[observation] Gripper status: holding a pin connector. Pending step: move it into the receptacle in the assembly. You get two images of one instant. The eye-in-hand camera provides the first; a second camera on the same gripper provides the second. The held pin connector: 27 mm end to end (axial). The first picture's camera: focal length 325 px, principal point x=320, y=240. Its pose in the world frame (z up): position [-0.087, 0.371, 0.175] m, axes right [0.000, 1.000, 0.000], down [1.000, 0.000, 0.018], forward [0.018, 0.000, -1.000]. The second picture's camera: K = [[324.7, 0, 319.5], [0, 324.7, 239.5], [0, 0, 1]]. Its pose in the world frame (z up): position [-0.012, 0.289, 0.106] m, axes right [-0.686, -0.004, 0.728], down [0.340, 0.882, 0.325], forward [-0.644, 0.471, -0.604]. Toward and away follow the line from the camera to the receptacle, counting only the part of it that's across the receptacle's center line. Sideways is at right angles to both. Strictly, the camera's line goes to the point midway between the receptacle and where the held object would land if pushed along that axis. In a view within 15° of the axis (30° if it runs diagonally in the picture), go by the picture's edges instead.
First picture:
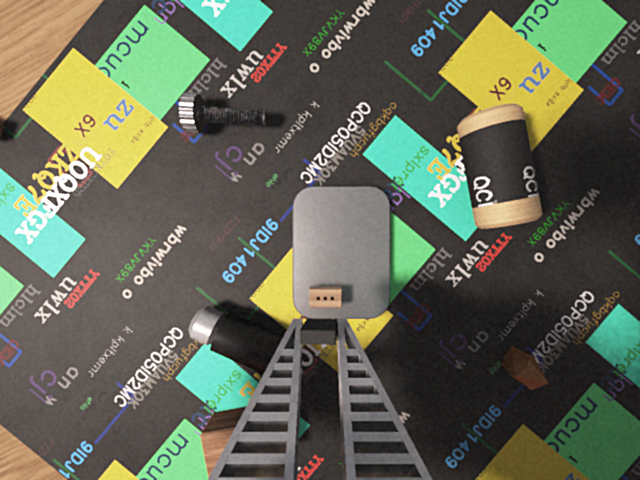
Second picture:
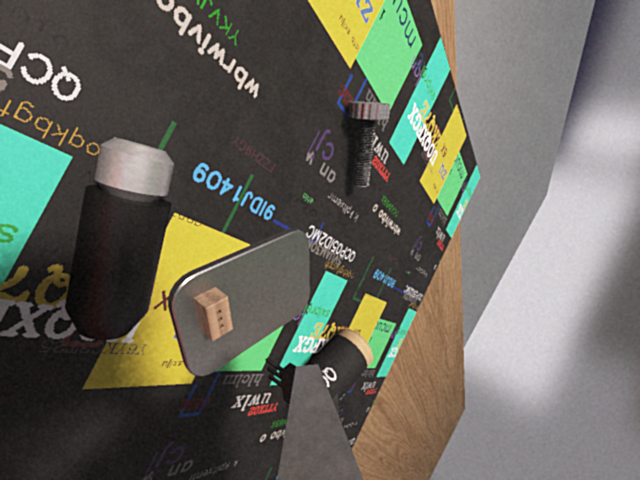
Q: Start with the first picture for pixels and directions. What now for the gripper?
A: Tilt the pin connector's back end 5° right and 3° down in the image, pivoting on its tip. Shift the pin connector 1.2 mm right and 2.3 mm up in the image. Then slide it straight in.
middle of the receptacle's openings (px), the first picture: x=325, y=298
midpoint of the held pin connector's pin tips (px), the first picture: x=323, y=319
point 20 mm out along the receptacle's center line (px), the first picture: x=326, y=307
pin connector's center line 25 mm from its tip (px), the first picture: x=318, y=336
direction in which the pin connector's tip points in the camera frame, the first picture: [0.09, 0.03, 1.00]
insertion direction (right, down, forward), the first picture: [0.00, -0.02, 1.00]
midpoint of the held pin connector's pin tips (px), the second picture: x=268, y=367
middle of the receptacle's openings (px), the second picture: x=220, y=319
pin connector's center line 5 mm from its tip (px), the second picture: x=278, y=375
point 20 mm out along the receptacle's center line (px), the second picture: x=252, y=347
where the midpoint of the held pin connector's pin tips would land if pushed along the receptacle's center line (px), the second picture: x=214, y=320
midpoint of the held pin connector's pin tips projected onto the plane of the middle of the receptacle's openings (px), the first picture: x=323, y=303
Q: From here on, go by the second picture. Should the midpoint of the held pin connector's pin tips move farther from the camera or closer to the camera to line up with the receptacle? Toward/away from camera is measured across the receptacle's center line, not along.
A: farther
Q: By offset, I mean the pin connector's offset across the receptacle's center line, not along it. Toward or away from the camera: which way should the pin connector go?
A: Away from the camera
